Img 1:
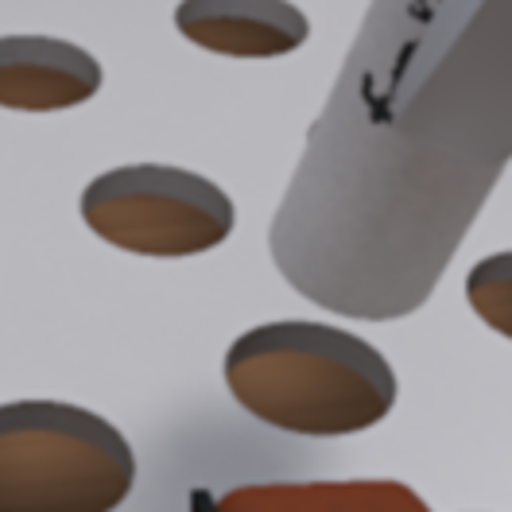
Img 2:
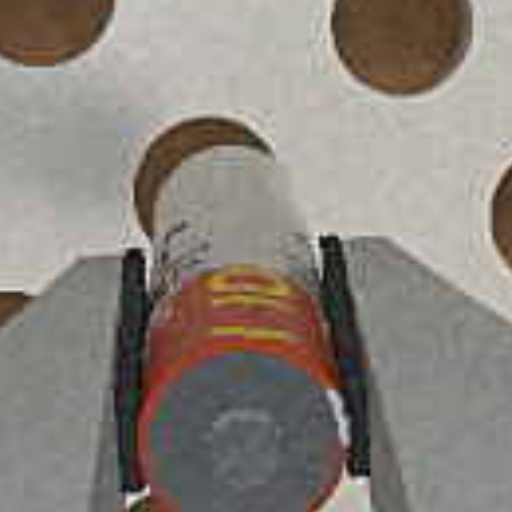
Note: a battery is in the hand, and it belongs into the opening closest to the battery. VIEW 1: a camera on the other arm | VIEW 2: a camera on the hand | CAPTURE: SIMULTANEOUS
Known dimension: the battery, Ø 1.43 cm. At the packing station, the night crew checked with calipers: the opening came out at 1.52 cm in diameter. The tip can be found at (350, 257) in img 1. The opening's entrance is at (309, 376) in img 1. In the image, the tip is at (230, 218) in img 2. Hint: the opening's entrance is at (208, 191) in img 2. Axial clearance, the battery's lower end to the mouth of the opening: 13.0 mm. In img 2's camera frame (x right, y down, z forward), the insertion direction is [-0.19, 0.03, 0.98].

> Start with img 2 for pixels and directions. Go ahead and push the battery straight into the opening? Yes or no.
No. Tilt the battery's rear end 7 degrees to the right and 9 degrees toward the top of the picture, pivoting on its tip. Shift the battery 0.9 mm toward the top of the picture. Then guide it straight in.
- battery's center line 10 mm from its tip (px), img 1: (395, 170)
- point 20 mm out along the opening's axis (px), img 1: (356, 188)
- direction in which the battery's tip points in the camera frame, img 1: [-0.15, 0.56, 0.82]
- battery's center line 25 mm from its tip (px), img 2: (236, 311)
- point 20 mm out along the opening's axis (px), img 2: (237, 219)
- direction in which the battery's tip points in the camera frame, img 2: [-0.06, -0.13, 0.99]
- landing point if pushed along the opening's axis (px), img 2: (212, 200)
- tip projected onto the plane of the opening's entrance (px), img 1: (320, 375)
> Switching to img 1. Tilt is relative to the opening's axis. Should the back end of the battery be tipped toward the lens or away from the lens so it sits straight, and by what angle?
Away from the lens, 7°
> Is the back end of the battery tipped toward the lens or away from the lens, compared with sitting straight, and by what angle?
Toward the lens, 7°
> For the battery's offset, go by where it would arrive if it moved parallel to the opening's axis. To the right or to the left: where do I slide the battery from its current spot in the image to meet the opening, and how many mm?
To the left, 0.9 mm
